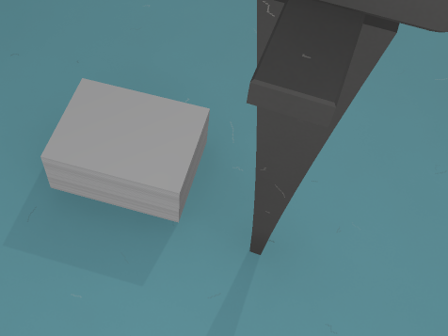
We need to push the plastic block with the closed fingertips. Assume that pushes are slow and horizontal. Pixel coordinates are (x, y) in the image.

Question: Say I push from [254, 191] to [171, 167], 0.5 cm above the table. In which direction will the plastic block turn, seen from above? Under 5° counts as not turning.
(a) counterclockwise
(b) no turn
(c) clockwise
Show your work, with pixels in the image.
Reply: In the image, it goes mostly left.
The center of mass is at [129, 148]. Projected to the push's height, it's at [130, 157].
The push's line passes through the center of mass.
Pushing left, through the center of mass, slides it with almost no turn.
Answer: b
